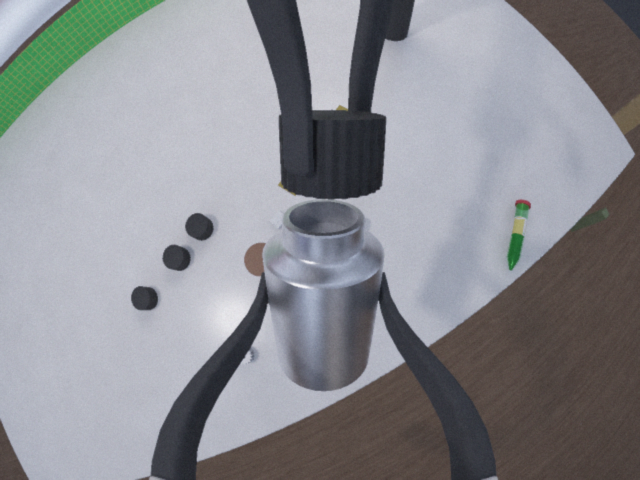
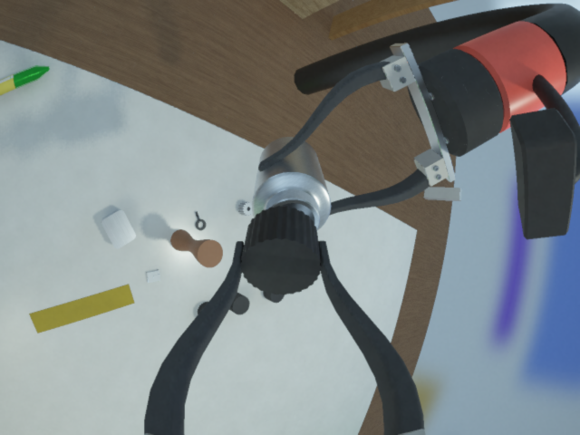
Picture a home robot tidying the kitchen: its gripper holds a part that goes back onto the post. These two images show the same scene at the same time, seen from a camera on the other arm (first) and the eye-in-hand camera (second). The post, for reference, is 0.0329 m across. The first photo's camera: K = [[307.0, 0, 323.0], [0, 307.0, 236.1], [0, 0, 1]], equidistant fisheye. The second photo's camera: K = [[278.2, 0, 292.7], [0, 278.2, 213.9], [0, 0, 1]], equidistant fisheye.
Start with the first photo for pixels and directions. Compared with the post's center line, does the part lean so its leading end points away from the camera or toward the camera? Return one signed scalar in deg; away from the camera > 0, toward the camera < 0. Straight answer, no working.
-2.5

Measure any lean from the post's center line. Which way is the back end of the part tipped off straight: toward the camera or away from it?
The back end is tipped away from the camera.

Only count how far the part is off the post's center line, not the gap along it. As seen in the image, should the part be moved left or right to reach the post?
Left

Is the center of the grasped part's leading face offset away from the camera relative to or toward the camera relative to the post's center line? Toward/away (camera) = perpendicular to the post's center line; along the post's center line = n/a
away
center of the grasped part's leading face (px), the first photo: (331,181)
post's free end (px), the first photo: (323,215)
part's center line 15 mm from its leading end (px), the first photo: (332,143)
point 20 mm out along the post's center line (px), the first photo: (323,166)
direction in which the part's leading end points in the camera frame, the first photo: [0.00, 0.88, 0.48]
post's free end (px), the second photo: (292,222)
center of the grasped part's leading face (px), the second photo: (282,235)
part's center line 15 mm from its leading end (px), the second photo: (281,253)
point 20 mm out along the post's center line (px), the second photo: (293,244)
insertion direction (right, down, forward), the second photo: [-0.04, -0.55, 0.83]
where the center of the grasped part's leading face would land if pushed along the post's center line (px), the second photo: (282,222)
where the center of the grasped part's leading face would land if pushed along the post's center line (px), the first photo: (331,209)

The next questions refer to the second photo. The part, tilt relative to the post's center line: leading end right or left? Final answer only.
right

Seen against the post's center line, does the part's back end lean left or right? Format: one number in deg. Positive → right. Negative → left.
-2.1

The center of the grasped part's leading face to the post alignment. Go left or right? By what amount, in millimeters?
right, 6.1 mm
